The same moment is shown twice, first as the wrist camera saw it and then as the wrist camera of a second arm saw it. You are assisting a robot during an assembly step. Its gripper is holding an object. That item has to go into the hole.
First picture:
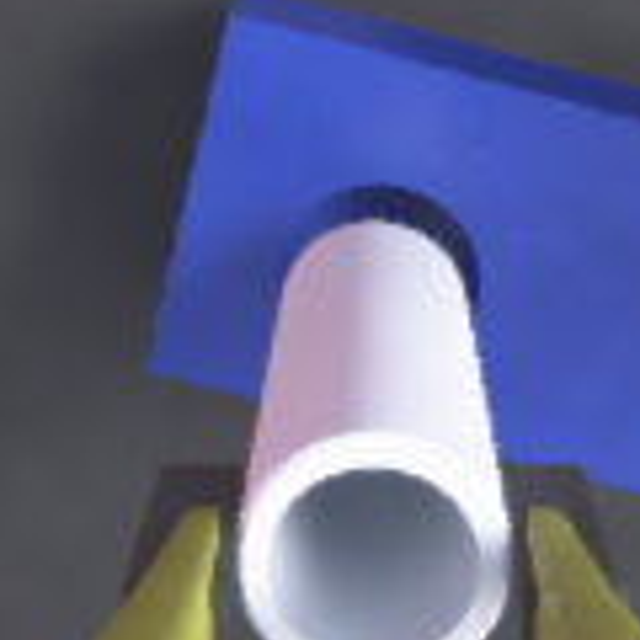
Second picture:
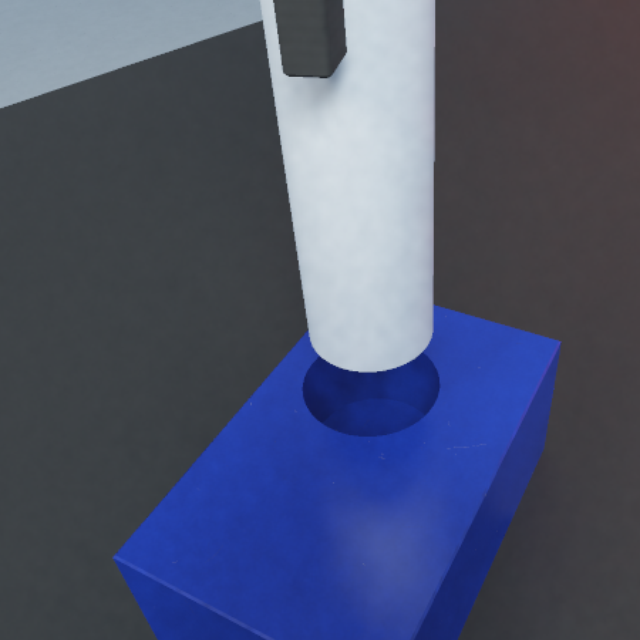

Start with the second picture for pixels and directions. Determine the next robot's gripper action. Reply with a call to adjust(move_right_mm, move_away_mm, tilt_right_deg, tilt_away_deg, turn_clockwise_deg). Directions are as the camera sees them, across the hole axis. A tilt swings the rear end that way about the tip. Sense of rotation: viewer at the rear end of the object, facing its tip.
adjust(-1.1, -0.6, 0, 0, 0)
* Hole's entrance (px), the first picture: [378, 284]
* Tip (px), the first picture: [373, 311]
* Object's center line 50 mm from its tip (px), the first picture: [373, 427]
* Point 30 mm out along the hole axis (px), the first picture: [378, 340]
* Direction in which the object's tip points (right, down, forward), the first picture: [0.00, -0.27, 0.96]
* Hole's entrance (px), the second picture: [370, 383]
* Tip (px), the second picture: [371, 328]
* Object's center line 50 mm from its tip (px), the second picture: [357, 131]
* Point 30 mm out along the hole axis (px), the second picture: [363, 290]
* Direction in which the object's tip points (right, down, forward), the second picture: [0.06, 0.73, 0.68]
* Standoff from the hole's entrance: 18.0 mm
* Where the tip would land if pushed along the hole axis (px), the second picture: [374, 381]
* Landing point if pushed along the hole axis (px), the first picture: [373, 279]
